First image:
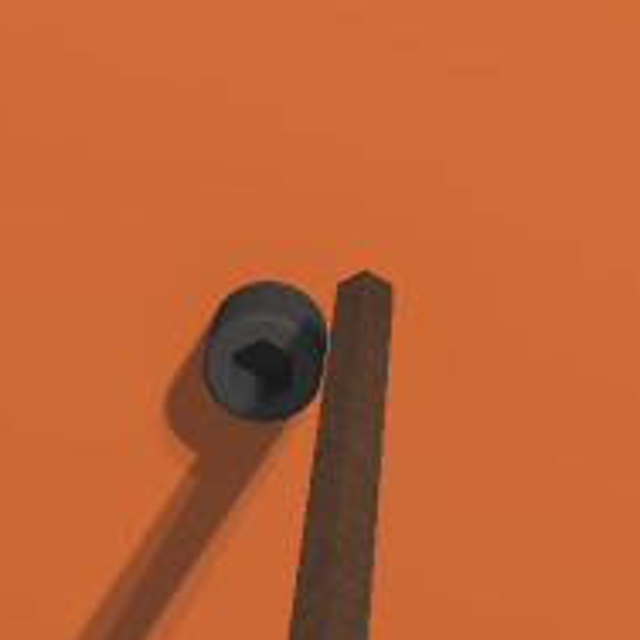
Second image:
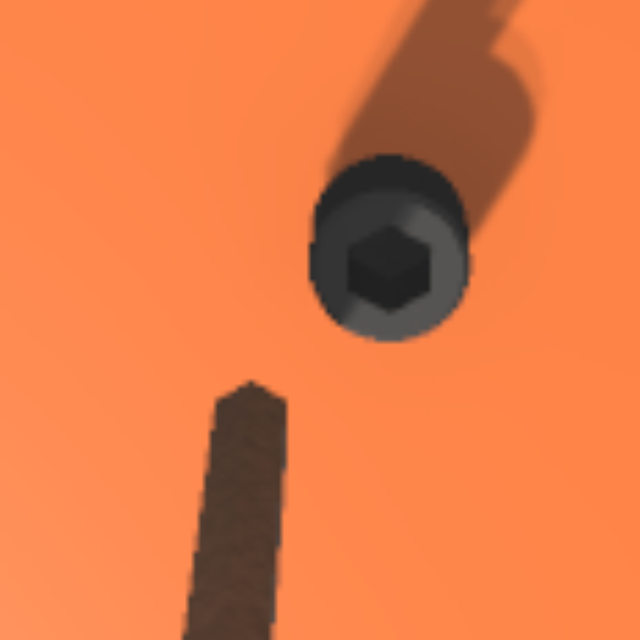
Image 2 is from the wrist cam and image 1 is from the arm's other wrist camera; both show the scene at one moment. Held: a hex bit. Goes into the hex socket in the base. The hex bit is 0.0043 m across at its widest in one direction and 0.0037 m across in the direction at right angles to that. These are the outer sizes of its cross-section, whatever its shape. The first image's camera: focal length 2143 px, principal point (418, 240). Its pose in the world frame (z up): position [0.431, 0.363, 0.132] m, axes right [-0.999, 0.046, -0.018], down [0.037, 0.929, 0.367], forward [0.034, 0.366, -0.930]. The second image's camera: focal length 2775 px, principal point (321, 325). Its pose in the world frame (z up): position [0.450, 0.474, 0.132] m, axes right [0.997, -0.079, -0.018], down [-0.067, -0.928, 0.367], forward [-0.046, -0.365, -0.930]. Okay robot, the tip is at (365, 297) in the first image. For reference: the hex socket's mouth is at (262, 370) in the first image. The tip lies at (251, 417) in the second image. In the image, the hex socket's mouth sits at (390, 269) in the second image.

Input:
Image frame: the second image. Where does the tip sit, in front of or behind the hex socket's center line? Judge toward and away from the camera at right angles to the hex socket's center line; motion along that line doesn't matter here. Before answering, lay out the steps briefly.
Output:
The second image: tip at (251, 417), hex socket at (390, 269)
The first image: tip at (365, 297), hex socket at (262, 370)
Let g be the gap along the axis, d the offset away from the second image's camera, and s the offset to the right in the second image
s ≈ -6.7 mm
In the second image it looks 7.4 mm out along the axis: 0.35 g + 0.94 d + 0.06 s = 7.4
In the first image it looks -6.1 mm out along the axis: 0.43 g - 0.89 d + 0.12 s = -6.1
Solving: g = 2.7 mm, d = 7.3 mm
=> Behind
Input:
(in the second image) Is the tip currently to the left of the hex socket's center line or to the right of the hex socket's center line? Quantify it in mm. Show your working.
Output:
Tip at (251, 417), hex socket at (390, 269)
Gap along the axis ≈ 2.9 mm
Pushed straight in, it lands at (254, 395)
Its miss has a component of 129.6 px to the left
Scale that way ≈ 19.39 px/mm
Offset = 129.6 / 19.39 = 6.7 mm
=> Left, 6.7 mm
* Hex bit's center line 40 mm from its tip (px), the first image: (331, 618)
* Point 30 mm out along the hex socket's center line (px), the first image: (215, 599)
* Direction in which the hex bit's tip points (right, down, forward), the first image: [0.02, -0.37, 0.93]
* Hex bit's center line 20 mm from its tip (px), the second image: (233, 596)
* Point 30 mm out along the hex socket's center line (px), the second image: (393, 524)
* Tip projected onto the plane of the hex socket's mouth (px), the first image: (366, 280)
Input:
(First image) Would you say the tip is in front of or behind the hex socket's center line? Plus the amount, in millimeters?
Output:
In front, 7.9 mm
